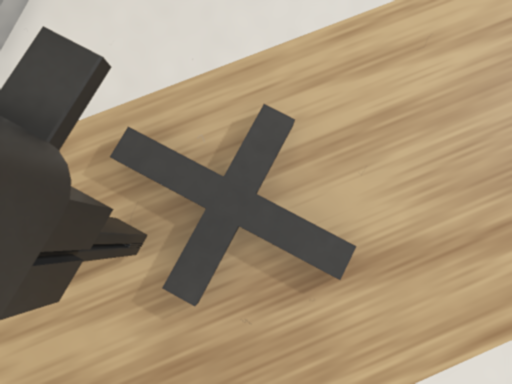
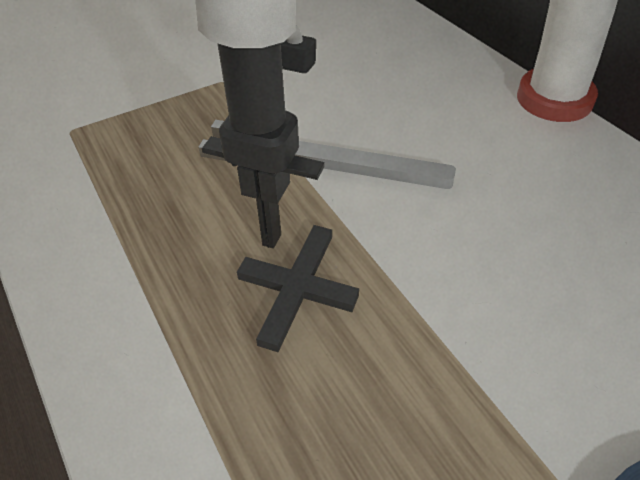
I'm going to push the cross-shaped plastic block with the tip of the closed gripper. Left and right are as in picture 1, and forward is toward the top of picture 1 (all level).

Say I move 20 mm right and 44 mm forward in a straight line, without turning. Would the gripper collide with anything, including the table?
Yes
